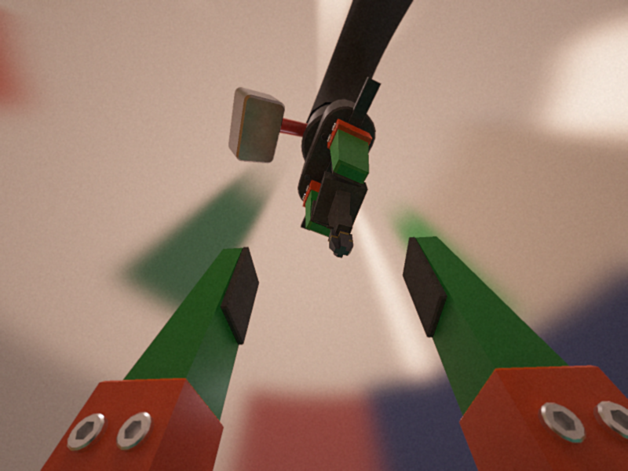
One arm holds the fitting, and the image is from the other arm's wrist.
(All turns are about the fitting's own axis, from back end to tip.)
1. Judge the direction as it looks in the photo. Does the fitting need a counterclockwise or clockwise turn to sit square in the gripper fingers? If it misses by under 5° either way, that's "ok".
clockwise
